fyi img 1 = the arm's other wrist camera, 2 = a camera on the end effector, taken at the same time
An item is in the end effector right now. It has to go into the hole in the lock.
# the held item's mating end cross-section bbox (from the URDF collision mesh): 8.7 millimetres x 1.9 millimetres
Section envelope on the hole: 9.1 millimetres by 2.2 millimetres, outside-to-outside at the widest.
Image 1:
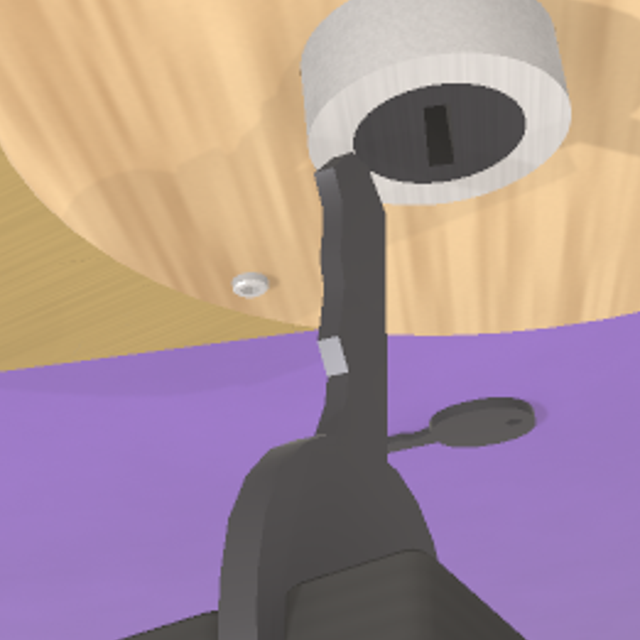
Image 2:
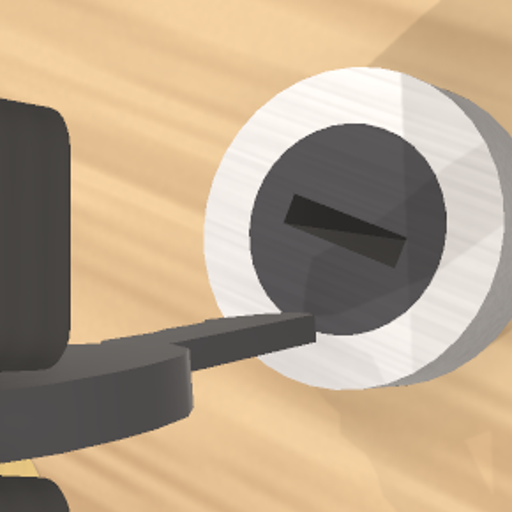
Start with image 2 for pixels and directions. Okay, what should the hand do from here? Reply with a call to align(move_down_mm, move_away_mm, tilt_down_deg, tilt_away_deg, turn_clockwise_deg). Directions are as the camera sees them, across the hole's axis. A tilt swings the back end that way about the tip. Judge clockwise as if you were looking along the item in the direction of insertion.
align(-7.0, -3.4, -6, -1, 25)
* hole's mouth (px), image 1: [439, 136]
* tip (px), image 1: [350, 162]
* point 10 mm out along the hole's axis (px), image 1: [455, 238]
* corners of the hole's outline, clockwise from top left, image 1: [423, 107], [450, 103], [454, 163], [429, 166]
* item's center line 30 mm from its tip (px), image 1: [347, 514]
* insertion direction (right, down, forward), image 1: [-0.09, -0.88, 0.46]
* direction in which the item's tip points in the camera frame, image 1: [0.01, -0.90, 0.44]
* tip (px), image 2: [278, 326]
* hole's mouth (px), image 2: [343, 230]
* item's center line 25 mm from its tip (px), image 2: [70, 369]
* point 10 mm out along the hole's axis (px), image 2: [280, 221]
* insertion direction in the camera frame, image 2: [0.58, -0.06, 0.82]
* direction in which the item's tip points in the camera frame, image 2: [0.59, -0.15, 0.79]
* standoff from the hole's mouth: 2 mm
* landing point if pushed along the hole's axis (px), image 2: [291, 326]
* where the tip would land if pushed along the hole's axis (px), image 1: [348, 141]

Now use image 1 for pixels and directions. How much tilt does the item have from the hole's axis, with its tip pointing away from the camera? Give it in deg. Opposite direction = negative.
-1

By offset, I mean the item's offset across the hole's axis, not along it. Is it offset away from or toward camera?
Toward

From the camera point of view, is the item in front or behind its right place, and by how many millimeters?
In front, 1 mm
